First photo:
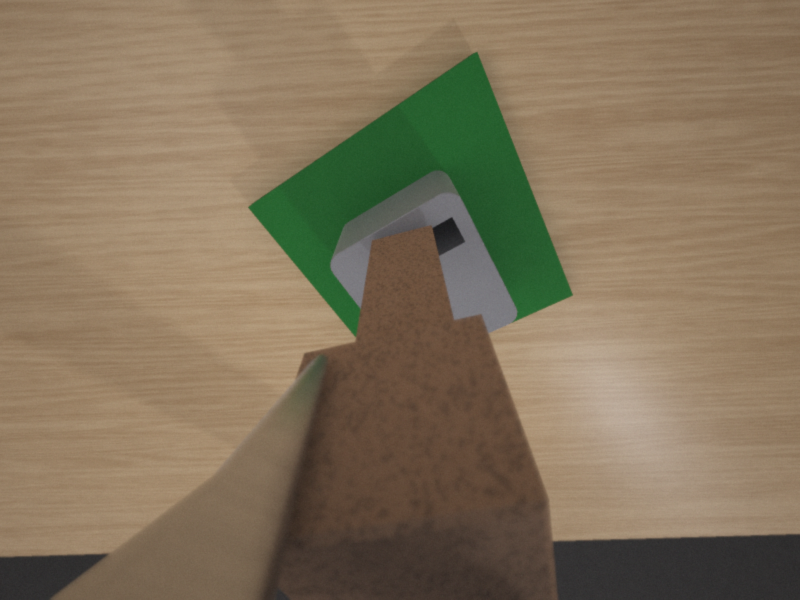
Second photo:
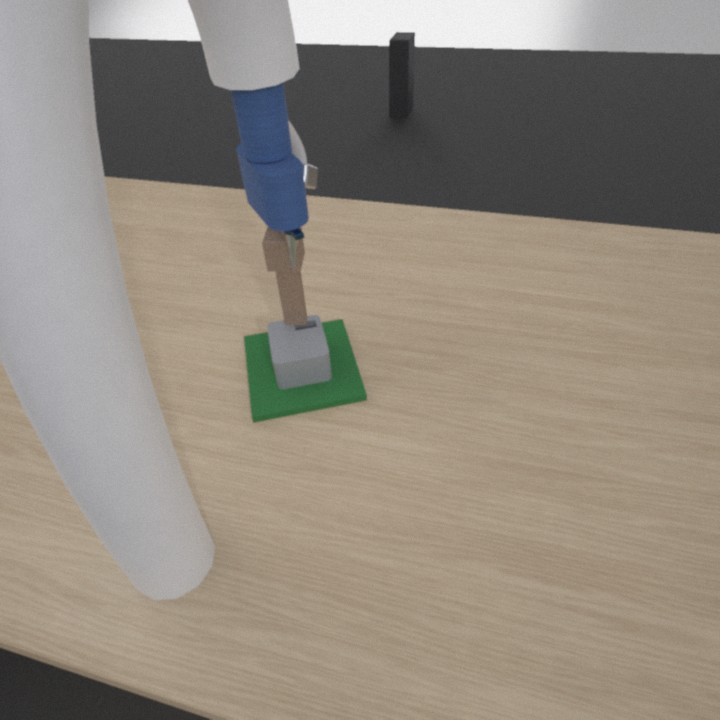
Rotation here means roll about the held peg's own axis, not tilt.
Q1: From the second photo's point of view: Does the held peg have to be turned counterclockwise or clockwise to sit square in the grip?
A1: counterclockwise
